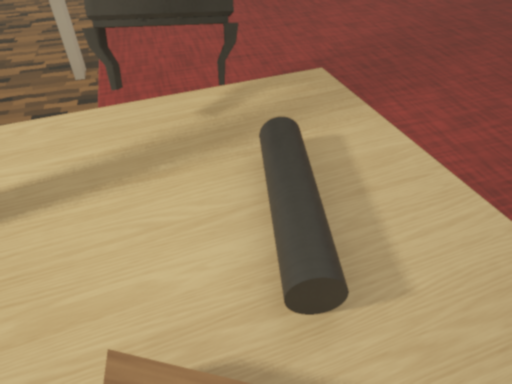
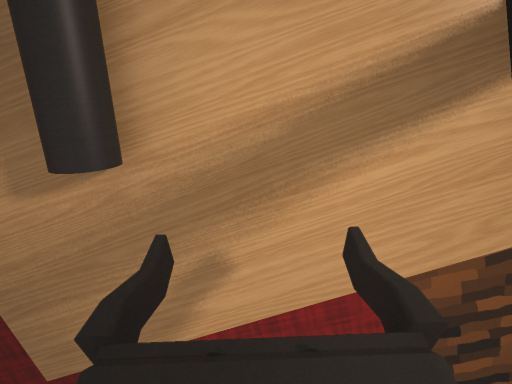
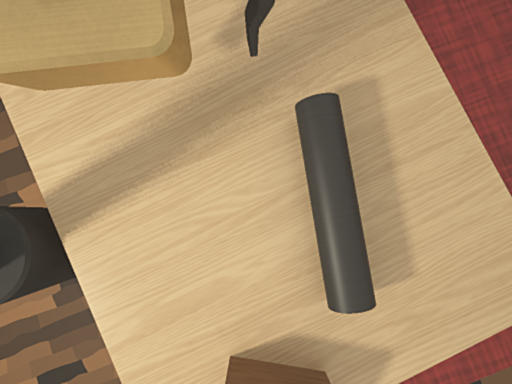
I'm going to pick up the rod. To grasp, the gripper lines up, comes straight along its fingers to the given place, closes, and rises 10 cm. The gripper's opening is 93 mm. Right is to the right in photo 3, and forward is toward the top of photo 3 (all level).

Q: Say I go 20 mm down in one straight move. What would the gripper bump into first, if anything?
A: Nothing
